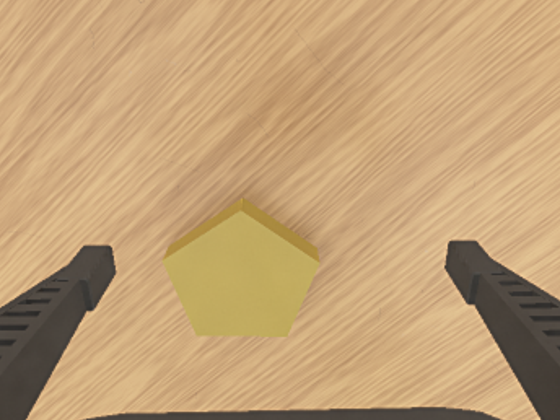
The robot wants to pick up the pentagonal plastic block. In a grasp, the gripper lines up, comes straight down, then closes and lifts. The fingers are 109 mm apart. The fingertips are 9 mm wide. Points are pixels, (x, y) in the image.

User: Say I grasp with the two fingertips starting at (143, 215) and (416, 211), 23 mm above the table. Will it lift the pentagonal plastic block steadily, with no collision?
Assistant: No
